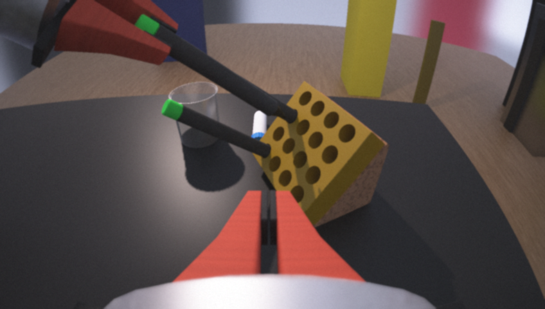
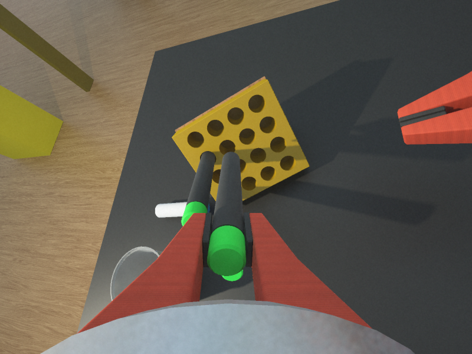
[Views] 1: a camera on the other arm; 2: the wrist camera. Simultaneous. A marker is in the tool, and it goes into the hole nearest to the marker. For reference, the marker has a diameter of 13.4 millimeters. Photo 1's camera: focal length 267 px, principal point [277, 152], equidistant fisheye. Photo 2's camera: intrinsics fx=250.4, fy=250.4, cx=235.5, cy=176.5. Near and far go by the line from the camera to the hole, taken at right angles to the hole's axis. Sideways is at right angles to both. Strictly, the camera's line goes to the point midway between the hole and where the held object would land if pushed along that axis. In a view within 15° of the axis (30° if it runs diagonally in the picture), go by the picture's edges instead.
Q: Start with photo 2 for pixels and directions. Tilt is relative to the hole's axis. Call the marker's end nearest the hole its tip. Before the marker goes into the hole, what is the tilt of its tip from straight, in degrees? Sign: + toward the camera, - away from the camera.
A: -2°

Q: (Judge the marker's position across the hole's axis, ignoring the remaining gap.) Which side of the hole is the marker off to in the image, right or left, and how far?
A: Right, 3.5 mm

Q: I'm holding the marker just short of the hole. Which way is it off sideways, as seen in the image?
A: Right.

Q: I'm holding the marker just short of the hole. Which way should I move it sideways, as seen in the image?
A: Left.

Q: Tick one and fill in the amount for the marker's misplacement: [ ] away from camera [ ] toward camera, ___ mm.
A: Toward camera, 2.2 mm
